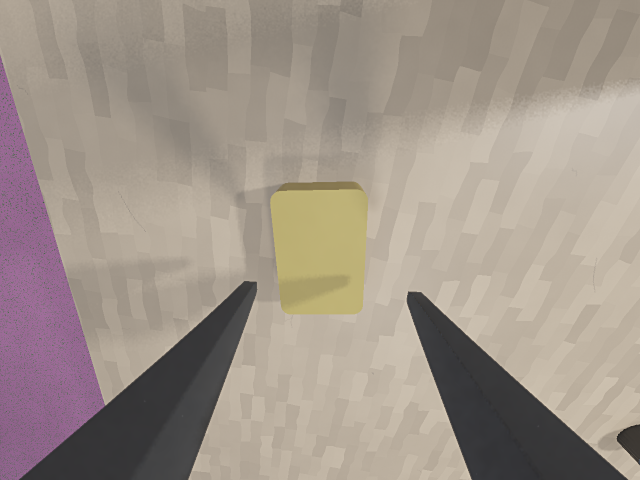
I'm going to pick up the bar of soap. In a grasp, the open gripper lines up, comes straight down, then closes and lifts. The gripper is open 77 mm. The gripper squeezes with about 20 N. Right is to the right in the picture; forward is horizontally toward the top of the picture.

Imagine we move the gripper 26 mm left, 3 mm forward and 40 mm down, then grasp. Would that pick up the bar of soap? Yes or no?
No

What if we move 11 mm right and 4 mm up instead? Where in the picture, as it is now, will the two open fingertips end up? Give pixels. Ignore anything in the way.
(277, 291) and (432, 300)

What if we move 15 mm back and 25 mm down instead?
(269, 283) and (392, 291)

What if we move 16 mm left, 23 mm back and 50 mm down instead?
(256, 274) and (361, 280)

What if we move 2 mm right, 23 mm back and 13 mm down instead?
(270, 307) and (399, 315)
